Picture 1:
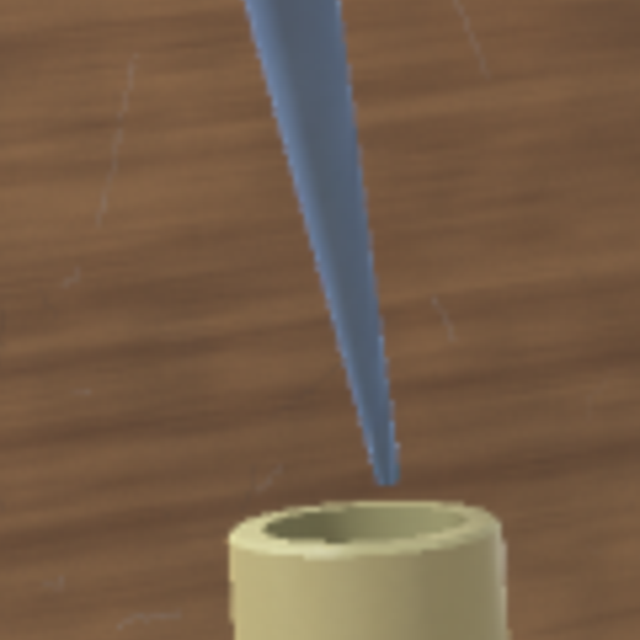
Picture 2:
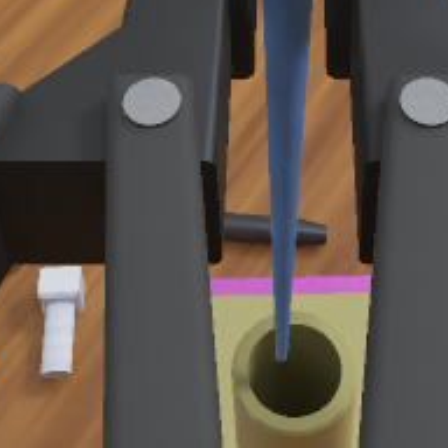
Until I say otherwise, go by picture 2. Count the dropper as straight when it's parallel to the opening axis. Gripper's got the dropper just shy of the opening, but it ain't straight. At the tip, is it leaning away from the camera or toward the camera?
Toward
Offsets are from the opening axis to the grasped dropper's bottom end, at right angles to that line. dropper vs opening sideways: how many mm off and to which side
2 mm, left
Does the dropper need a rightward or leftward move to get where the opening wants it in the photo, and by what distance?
Rightward, 2 mm
